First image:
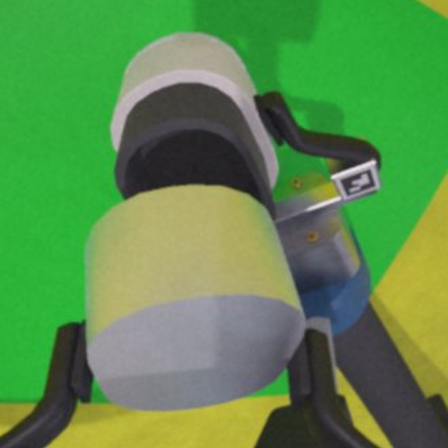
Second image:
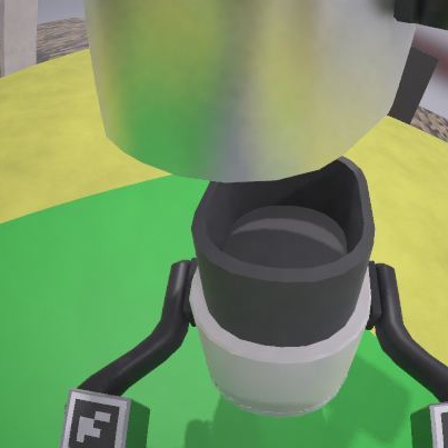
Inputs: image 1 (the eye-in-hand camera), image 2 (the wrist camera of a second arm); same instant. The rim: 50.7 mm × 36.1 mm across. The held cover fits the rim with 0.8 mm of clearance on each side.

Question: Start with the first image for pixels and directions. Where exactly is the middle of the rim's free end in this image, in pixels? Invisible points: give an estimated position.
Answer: (198, 198)

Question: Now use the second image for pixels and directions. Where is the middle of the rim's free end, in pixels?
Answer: (287, 193)

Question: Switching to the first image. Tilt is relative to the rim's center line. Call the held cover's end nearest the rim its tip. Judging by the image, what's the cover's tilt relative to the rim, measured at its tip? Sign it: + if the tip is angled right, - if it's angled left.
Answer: -8.0°

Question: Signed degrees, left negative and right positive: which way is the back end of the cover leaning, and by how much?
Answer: +8.0°

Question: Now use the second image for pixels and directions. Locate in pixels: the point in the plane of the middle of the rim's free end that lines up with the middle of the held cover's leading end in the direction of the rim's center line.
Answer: (261, 194)

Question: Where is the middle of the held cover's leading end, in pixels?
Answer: (261, 89)

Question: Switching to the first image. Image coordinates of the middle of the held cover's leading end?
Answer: (181, 273)

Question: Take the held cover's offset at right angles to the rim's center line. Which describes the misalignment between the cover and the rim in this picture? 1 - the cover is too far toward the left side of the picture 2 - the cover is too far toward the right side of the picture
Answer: 1

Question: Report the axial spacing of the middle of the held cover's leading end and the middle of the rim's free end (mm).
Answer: 23.2

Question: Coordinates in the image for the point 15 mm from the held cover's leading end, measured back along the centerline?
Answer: (190, 328)

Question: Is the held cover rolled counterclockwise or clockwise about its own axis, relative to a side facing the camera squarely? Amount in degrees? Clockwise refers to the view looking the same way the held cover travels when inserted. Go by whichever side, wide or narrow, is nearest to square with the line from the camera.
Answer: 5.2° clockwise

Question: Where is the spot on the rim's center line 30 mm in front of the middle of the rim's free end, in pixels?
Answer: (200, 287)

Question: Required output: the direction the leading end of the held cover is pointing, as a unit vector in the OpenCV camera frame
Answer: [-0.15, -0.86, 0.49]

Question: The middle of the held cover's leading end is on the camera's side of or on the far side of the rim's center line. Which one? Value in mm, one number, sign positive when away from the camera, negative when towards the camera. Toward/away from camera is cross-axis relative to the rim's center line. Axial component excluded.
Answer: 3.4

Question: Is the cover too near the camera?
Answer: No

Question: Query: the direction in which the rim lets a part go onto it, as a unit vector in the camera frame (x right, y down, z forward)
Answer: [-0.01, -0.83, 0.55]

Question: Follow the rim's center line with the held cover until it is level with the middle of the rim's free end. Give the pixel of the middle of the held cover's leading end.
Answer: (182, 207)

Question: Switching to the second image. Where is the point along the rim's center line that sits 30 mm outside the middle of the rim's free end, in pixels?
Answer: (293, 53)

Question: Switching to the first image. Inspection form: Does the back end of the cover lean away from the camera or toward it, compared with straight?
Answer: The back end leans 3.8° away from the camera.

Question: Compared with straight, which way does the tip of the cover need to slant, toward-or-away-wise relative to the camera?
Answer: Away from the camera

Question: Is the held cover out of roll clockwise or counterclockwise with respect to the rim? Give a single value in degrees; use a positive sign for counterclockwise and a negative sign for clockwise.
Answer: -27.5

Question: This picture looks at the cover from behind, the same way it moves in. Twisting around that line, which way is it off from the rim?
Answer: Clockwise.

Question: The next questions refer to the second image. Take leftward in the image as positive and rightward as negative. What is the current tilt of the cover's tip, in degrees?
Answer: 4.7°

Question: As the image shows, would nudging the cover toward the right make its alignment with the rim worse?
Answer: No

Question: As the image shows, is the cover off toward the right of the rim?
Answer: No
